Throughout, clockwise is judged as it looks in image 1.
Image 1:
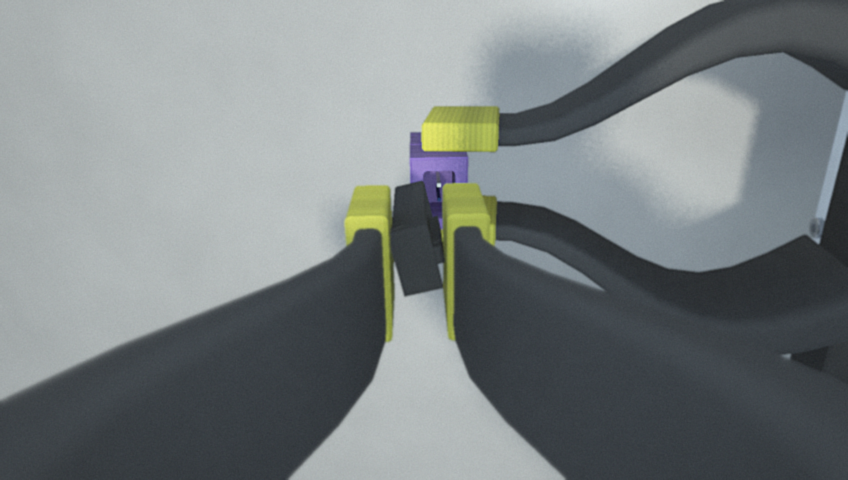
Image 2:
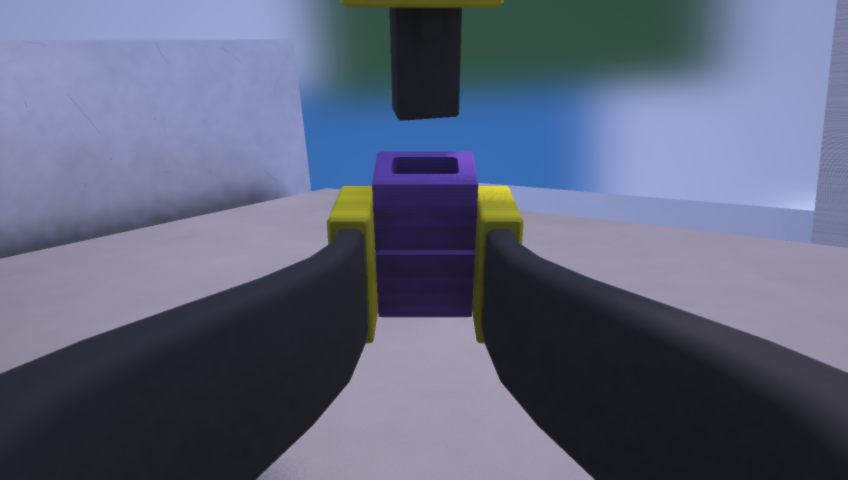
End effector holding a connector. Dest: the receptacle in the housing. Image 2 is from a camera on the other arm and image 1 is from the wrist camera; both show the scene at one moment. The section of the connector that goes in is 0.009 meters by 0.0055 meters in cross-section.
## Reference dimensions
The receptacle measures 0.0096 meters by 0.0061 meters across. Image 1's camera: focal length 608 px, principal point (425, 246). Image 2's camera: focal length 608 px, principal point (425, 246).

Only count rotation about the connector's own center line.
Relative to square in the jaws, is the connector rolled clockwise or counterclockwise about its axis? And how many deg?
12 degrees counterclockwise
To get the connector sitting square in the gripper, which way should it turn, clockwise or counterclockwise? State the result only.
clockwise
